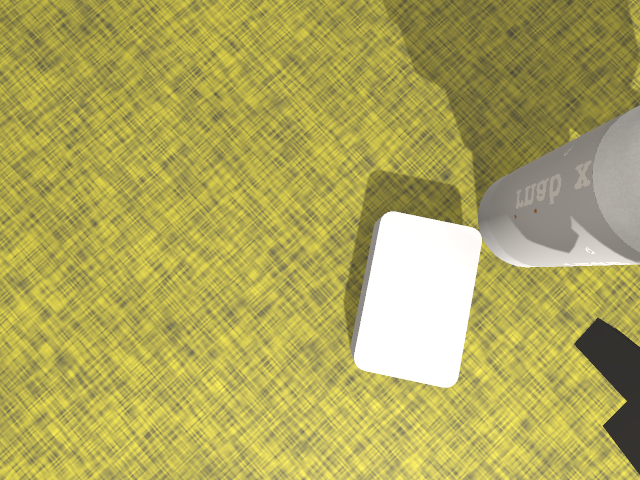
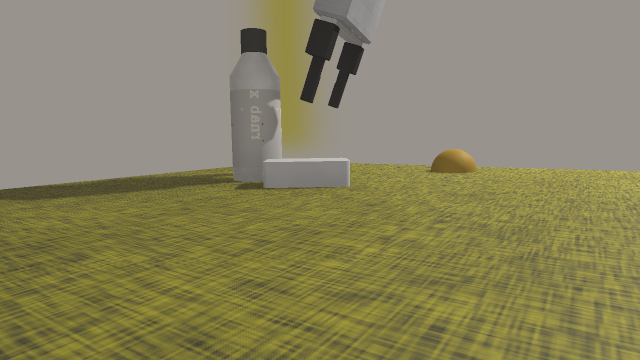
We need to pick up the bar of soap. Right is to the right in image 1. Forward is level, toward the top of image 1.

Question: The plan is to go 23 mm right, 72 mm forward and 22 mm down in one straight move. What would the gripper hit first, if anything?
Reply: The bottle
